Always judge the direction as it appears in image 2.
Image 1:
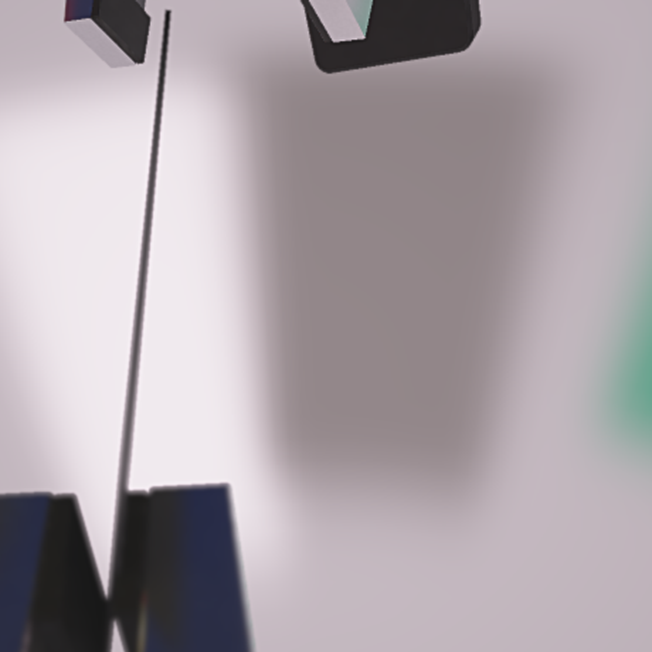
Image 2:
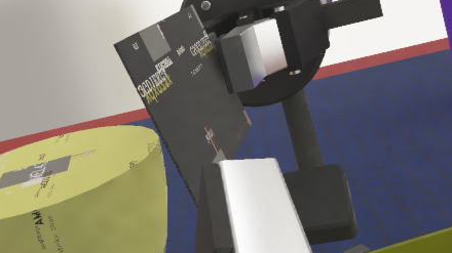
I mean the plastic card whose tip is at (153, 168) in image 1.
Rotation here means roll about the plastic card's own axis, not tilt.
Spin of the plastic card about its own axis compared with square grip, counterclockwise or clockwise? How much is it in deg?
11.2 degrees counterclockwise
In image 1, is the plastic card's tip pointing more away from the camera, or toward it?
Away
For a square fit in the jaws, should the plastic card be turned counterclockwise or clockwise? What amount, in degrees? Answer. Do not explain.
11.2 degrees clockwise
